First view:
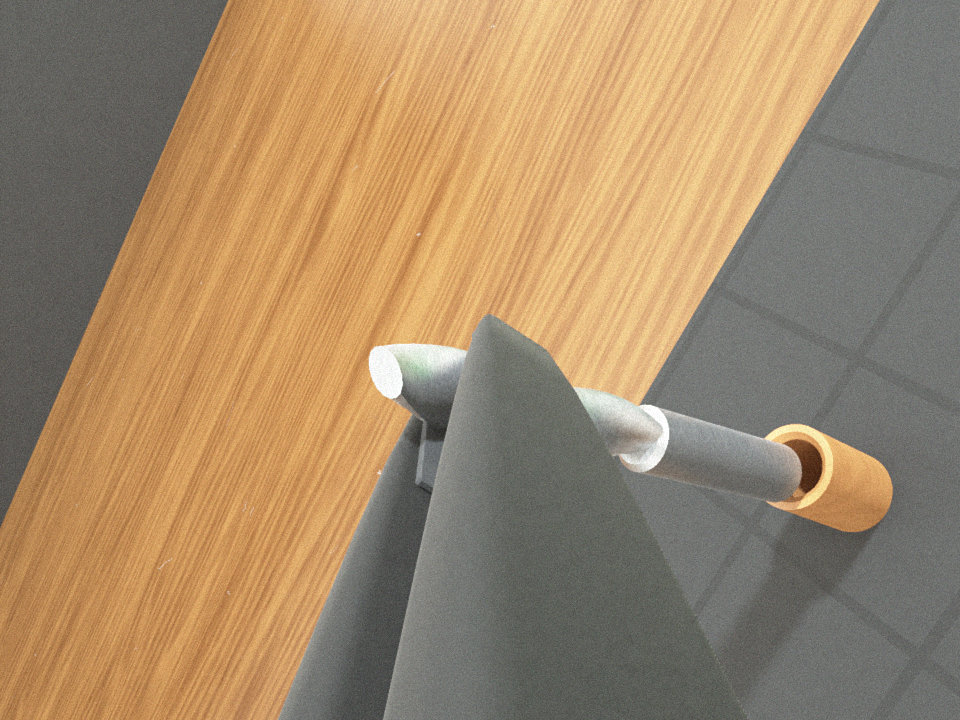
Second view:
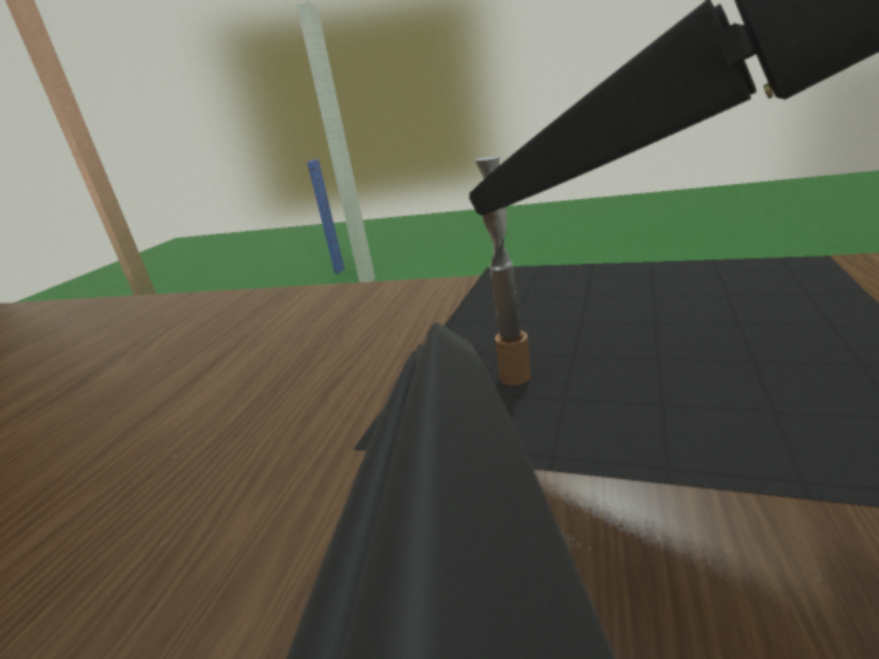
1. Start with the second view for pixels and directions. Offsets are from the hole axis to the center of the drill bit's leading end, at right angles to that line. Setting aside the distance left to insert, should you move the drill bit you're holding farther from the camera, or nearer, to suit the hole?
Farther
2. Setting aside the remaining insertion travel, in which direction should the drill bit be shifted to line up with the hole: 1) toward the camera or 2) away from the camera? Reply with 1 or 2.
2
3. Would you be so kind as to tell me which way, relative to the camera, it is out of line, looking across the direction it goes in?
Toward the camera
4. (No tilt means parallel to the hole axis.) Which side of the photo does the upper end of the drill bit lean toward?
The left.
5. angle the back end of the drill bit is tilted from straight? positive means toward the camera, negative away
+4.4°
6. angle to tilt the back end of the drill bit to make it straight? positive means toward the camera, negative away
-4.4°
